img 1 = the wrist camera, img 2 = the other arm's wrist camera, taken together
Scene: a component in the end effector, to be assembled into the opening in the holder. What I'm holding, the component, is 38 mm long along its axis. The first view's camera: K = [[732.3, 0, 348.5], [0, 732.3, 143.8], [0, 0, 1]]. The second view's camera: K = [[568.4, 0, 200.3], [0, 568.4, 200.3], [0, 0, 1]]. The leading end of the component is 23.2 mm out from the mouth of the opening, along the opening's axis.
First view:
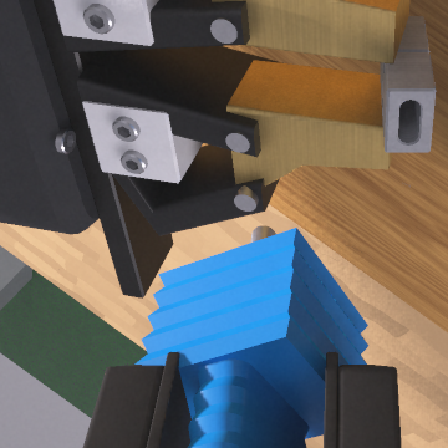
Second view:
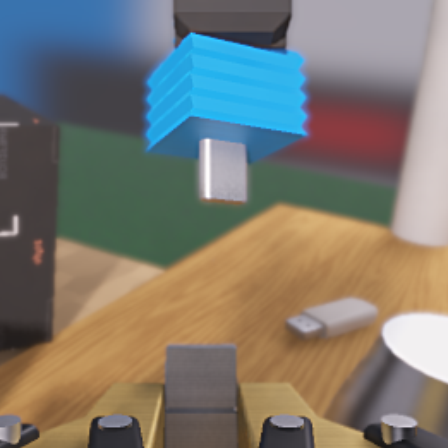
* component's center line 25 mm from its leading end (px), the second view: (222,59)

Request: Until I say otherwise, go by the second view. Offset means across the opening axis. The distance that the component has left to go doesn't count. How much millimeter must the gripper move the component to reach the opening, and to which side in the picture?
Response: 4.0 mm to the left

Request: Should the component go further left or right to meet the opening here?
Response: left

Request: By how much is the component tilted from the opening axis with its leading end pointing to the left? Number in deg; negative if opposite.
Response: 0
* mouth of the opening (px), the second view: (201,344)

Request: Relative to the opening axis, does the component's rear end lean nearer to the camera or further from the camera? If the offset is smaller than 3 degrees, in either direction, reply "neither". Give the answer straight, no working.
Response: neither
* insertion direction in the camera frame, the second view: [0.00, 0.98, -0.22]
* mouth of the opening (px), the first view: (409,122)
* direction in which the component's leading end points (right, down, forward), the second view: [0.00, 0.98, -0.22]
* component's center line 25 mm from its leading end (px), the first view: (255,407)
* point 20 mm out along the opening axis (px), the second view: (201,239)

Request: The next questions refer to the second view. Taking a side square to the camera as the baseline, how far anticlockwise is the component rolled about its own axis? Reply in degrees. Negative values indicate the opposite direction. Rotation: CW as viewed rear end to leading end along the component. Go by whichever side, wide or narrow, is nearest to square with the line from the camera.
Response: 27
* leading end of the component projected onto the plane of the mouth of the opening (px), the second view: (224,348)
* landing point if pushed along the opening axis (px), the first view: (284,140)
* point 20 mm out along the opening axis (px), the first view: (418,210)

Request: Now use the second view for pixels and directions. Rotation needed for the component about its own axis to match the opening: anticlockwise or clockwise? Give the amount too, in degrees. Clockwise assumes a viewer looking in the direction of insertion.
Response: clockwise, 25 degrees
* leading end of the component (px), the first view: (273,244)

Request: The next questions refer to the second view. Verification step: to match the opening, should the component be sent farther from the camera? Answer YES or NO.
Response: YES

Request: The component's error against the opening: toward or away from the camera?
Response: Toward
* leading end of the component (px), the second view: (223,201)

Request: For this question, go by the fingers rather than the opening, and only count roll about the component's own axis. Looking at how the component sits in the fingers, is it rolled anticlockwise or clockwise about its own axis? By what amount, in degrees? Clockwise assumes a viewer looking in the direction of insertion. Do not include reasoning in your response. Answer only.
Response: anticlockwise, 25 degrees

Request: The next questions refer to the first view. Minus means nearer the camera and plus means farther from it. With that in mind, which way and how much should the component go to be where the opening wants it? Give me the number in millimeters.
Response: -3.7 mm
